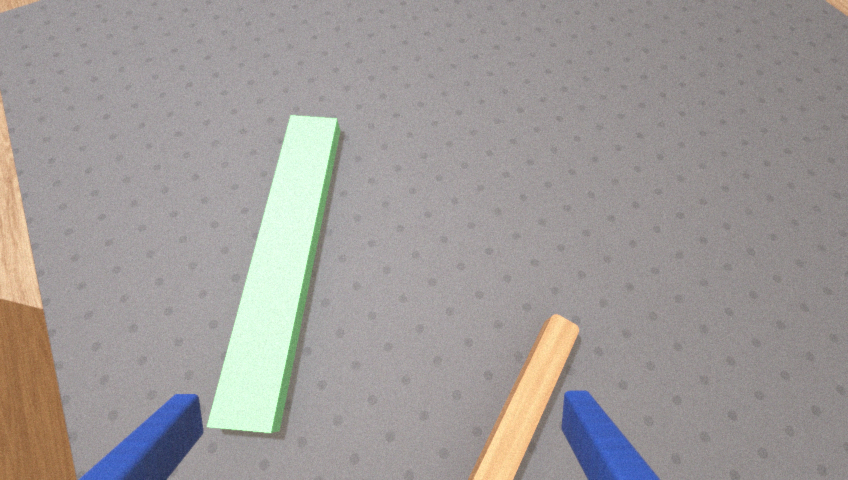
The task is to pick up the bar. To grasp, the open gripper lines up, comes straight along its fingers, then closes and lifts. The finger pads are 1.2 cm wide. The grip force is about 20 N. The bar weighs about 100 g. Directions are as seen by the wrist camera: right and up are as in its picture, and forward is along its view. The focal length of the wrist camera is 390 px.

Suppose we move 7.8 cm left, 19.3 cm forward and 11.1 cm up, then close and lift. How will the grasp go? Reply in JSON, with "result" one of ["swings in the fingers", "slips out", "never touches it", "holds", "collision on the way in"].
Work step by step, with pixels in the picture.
Open fingertips: (244, 152) and (368, 151)
Their height above the table: 1.2 cm
Way in: clear.
The fingers overlap it by 0.8 cm from their tips.
Width at the pads: 3.6 cm
Once gripped, the pads press on it about 5° from head-on.
Weight: about 100 g
Center of mass: (285, 251)
The pads can hold that.
Answer: {"result": "holds"}
